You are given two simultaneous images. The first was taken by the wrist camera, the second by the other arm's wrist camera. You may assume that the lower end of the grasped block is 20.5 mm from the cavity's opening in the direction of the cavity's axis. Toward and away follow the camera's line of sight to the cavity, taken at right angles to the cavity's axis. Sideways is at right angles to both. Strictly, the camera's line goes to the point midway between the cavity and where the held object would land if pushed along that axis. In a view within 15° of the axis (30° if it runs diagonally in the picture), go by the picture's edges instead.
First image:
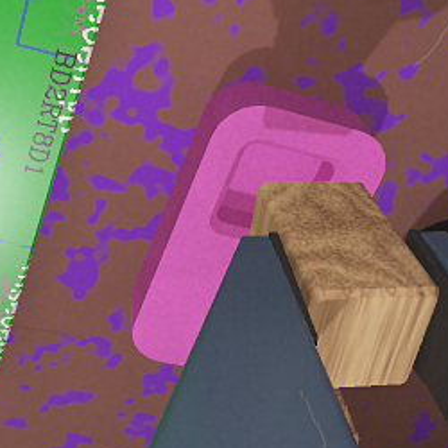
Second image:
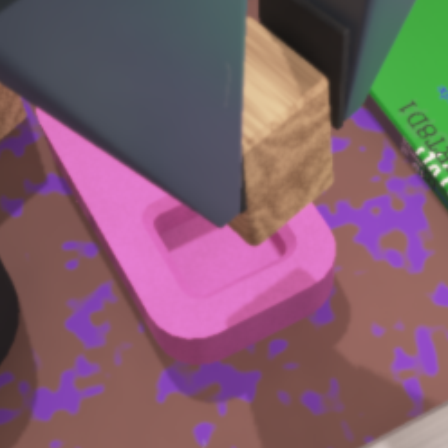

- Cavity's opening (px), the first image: x=277, y=197
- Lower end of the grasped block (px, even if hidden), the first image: x=300, y=224
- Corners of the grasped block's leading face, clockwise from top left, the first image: x=262, y=183, x=357, y=183, x=336, y=261, x=246, y=263
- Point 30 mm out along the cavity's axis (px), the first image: x=323, y=308
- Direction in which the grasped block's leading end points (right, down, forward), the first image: [-0.14, -0.47, 0.87]
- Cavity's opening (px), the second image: x=218, y=230
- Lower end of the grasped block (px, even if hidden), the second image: x=259, y=184
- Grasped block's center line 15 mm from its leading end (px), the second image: x=248, y=125
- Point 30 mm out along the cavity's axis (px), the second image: x=205, y=121
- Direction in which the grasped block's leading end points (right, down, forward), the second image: [0.10, 0.40, 0.91]
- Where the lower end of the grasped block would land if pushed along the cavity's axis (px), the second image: x=262, y=252
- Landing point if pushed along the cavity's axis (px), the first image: x=271, y=158

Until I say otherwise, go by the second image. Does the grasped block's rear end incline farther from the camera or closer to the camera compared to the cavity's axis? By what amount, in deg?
1.5° closer

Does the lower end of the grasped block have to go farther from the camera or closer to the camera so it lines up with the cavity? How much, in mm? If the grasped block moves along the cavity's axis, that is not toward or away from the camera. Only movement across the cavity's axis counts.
5.4 mm farther

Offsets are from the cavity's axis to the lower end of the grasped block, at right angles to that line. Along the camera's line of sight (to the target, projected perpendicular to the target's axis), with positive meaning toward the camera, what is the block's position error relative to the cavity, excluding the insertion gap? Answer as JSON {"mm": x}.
{"mm": 5.4}

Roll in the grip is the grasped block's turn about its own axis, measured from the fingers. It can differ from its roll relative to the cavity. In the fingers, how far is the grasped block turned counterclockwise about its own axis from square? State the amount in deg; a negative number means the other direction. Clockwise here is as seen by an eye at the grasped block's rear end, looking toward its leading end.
-3.9

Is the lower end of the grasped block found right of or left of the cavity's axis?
Right

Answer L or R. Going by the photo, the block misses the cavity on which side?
R

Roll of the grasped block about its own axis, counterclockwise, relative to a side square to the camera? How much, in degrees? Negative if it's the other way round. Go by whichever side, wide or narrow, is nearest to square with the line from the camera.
33.3

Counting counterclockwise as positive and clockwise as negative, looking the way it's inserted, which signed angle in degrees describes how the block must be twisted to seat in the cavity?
-13.0°

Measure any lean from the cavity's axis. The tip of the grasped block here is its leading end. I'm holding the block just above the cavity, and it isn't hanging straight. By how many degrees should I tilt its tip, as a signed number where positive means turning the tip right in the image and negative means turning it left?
-4.1°

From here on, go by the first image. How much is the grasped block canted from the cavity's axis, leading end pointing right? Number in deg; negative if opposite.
-3.0

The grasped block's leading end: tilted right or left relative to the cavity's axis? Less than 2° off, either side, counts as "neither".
Left
